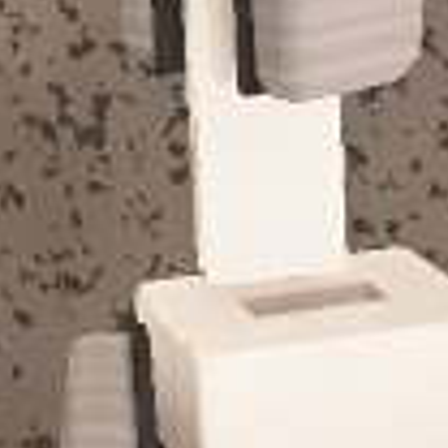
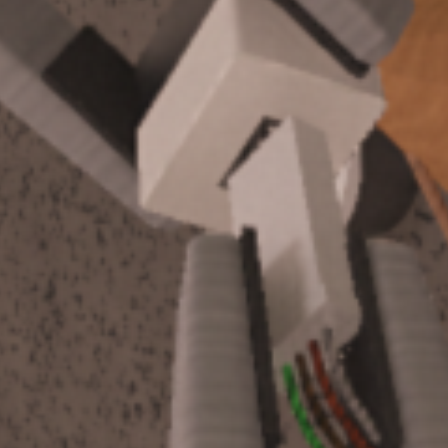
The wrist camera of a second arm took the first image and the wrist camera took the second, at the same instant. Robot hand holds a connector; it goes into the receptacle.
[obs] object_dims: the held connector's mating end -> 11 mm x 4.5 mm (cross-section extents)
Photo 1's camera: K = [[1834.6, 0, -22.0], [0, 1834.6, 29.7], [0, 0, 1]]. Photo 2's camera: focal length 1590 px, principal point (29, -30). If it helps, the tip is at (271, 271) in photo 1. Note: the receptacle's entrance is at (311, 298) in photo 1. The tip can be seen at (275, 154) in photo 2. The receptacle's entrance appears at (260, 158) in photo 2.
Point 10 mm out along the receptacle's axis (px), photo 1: (307, 178)
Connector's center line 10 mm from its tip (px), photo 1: (265, 150)
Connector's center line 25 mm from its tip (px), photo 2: (304, 339)
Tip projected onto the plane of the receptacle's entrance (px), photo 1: (272, 304)
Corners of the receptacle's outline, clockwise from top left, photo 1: (233, 298), (366, 279), (391, 298), (254, 318)
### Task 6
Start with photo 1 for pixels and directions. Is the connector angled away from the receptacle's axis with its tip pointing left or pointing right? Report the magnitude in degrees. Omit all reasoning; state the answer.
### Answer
Right, 1 degree
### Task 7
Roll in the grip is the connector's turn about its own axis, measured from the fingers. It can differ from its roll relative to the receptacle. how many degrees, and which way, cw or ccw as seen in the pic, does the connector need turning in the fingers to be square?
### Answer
29° ccw
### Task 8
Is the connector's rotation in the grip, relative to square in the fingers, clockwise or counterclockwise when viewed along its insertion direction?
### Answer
Clockwise
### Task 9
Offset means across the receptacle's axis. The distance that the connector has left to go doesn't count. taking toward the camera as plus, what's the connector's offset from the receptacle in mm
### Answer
+1 mm
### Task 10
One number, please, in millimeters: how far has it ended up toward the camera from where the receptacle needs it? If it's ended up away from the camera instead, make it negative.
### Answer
+1 mm
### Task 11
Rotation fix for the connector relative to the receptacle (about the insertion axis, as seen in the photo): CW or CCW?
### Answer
CCW
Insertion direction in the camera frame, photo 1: [0.07, 0.98, 0.20]
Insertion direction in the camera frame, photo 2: [0.02, -0.60, 0.80]
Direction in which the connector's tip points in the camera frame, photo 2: [0.02, -0.59, 0.81]
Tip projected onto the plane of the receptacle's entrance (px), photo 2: (273, 136)
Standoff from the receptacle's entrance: 3 mm
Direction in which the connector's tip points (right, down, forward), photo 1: [0.08, 0.98, 0.20]
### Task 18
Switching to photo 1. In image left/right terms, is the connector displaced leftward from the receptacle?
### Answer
Yes
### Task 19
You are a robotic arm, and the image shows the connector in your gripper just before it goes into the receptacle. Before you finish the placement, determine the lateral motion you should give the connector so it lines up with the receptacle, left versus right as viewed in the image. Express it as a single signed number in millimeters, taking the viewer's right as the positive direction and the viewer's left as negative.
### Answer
+3 mm
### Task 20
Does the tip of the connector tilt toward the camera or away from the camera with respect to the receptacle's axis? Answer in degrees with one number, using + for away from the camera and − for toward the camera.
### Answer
0
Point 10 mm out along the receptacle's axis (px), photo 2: (269, 225)
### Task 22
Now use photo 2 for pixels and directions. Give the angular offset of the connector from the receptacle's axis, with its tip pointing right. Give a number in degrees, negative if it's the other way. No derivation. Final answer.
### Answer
0
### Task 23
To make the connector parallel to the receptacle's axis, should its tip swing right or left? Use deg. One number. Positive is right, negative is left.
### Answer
0
